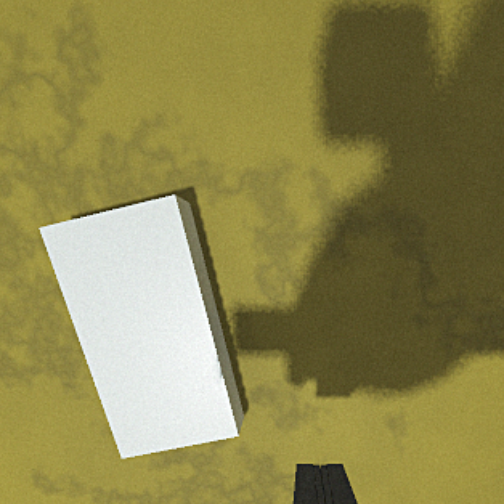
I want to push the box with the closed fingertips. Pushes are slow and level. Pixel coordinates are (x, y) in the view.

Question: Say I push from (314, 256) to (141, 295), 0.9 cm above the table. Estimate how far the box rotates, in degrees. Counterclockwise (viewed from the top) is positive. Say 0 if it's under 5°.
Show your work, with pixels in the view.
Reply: In the view, it goes mostly left.
The center of mass is at (154, 334).
The push's line passes above the center of mass.
Pushing left, above the center of mass, turns it counterclockwise.
Answer: 27
